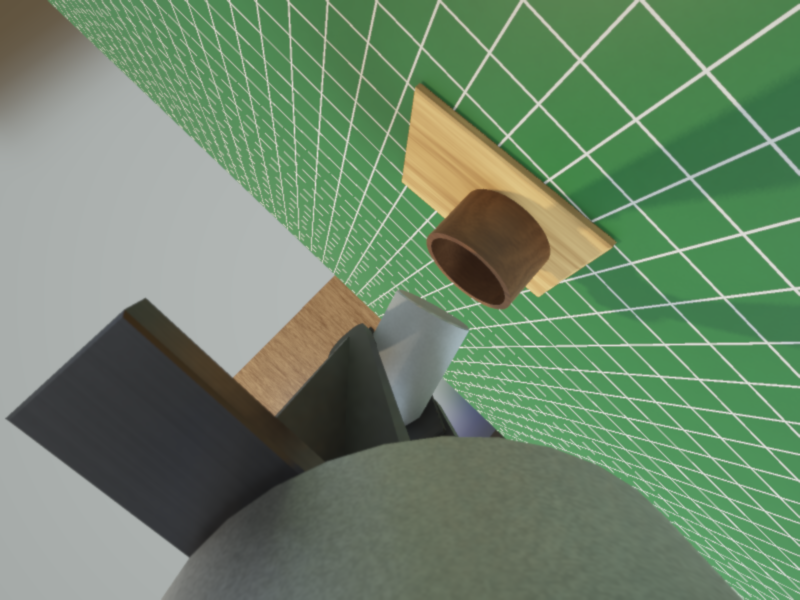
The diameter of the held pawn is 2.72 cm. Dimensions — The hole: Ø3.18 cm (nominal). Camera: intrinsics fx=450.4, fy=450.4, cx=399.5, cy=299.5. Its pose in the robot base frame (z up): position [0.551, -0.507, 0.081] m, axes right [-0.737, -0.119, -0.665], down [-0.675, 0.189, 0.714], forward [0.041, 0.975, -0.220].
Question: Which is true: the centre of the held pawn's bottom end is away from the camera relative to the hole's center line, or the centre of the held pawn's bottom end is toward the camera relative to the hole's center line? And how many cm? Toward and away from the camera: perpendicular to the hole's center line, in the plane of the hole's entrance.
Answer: 0.05 cm toward
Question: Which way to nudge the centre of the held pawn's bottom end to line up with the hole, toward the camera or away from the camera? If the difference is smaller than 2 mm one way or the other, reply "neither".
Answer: neither
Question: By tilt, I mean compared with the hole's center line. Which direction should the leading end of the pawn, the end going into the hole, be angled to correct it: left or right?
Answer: right
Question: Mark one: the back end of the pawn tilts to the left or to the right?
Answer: right
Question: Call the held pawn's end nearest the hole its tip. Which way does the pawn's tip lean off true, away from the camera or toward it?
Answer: Toward
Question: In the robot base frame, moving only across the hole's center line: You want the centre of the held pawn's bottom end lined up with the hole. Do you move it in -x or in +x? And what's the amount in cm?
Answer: 0.01 cm -x
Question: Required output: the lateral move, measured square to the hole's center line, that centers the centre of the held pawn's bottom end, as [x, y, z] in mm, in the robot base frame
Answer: [-0.1, 0.5, 0.0]
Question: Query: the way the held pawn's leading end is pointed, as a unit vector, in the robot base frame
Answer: [0.23, -0.34, -0.91]
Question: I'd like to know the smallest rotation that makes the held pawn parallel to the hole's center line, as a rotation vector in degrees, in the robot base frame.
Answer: [20, 14, 0]
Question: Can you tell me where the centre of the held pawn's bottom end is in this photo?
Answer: [433, 308]
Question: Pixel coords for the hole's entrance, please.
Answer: [466, 272]
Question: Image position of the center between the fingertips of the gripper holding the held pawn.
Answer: [385, 372]
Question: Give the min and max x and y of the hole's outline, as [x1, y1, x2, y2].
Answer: [431, 238, 504, 305]
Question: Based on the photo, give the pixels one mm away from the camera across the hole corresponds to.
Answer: 1.1
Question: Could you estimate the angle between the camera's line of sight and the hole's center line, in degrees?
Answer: 69
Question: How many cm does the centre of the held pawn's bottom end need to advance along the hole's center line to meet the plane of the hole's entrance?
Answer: 1.73 cm
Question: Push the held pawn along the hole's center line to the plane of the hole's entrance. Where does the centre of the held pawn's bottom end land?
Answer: [466, 272]
